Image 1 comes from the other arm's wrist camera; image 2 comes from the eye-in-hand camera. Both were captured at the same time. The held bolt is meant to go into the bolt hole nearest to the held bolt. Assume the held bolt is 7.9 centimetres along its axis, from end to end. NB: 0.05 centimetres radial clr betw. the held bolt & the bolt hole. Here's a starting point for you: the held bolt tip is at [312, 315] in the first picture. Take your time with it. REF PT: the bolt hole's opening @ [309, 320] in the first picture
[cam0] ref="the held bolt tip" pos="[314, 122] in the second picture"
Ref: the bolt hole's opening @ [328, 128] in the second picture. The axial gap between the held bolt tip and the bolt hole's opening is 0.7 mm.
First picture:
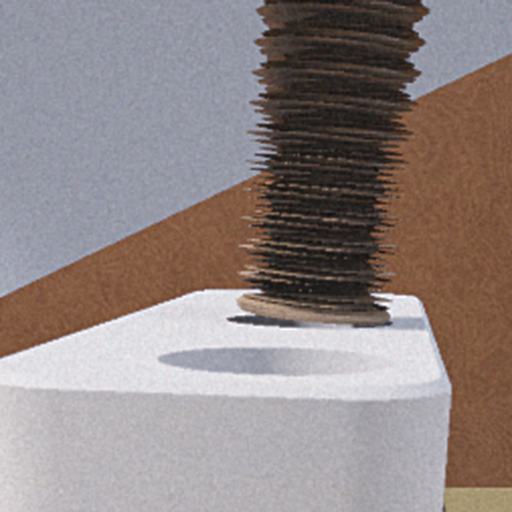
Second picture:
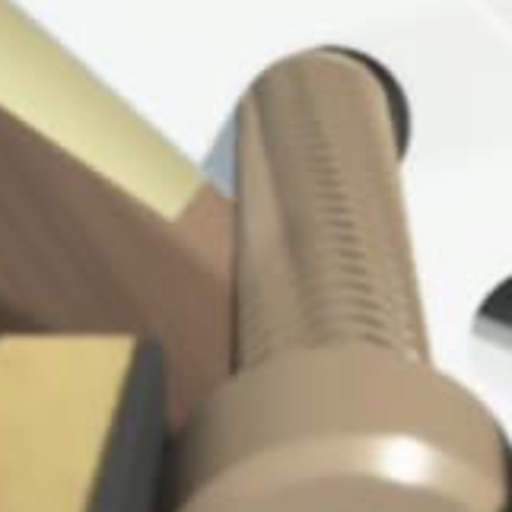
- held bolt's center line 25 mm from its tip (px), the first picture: [340, 35]
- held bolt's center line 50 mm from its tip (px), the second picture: [332, 376]
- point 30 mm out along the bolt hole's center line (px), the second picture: [359, 248]
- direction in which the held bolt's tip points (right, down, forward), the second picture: [-0.05, -0.56, 0.82]
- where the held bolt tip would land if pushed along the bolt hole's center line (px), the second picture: [313, 120]
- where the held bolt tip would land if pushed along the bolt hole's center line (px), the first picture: [312, 322]
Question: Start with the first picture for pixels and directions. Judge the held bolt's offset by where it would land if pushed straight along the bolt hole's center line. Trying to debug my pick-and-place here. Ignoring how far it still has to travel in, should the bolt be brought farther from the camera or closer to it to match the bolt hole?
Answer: Farther
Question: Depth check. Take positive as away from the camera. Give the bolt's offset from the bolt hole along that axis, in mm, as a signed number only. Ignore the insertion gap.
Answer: -2
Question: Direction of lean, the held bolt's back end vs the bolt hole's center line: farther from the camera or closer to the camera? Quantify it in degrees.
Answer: closer, 1°
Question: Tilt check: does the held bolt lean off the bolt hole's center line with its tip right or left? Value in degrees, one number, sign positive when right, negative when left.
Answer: -4
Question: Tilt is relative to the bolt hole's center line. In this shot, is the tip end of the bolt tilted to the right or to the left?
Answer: It's tilted to the left.
